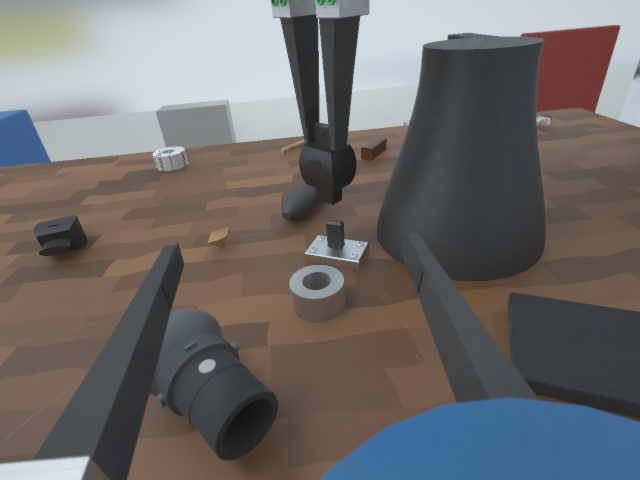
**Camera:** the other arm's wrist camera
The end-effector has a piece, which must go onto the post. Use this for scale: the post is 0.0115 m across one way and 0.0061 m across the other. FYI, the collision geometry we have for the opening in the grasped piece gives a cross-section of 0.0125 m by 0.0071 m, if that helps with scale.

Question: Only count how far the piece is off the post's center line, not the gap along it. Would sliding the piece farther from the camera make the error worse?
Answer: Yes
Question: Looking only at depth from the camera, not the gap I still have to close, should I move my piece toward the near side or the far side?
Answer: Toward the near side.
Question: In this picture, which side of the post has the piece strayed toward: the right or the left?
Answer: It has strayed toward the left.
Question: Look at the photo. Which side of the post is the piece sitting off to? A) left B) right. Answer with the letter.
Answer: A
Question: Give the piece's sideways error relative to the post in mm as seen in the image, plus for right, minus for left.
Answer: -2.8 mm
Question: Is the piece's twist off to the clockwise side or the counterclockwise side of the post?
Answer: clockwise
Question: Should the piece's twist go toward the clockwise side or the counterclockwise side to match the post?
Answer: counterclockwise
